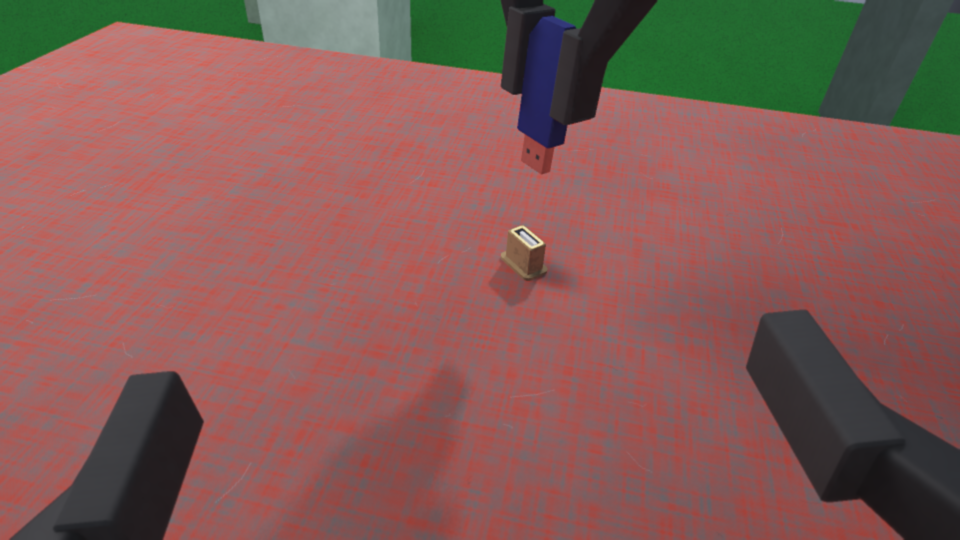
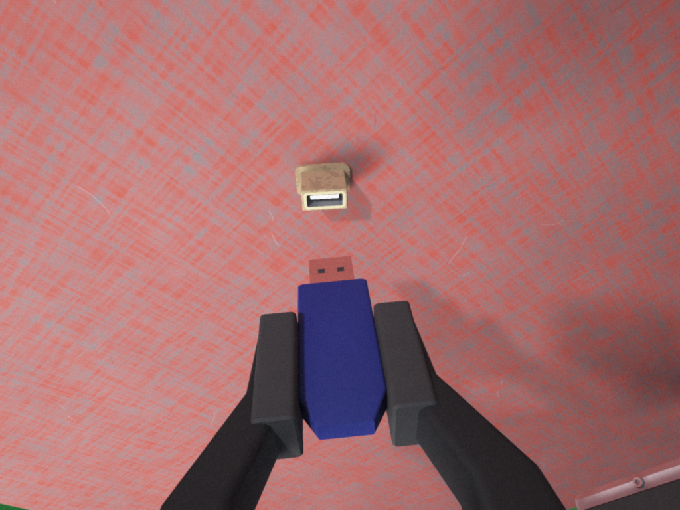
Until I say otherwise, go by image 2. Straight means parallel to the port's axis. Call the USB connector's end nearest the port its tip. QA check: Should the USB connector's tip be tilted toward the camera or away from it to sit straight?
The tip should be tilted 3° toward the camera.

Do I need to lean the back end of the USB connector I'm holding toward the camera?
No.

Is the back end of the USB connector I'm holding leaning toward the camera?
Yes.
